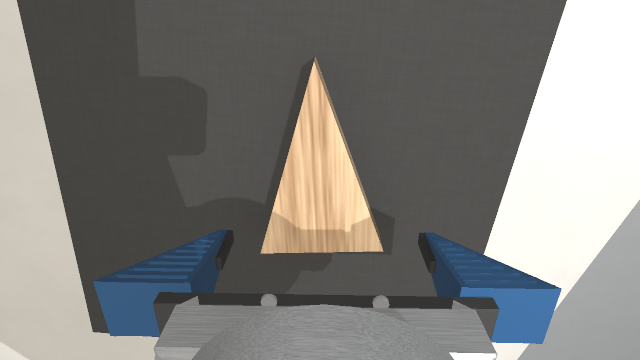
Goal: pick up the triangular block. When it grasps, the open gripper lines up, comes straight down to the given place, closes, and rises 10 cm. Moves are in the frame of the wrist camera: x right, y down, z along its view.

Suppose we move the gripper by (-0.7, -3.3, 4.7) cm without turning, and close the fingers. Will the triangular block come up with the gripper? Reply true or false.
true
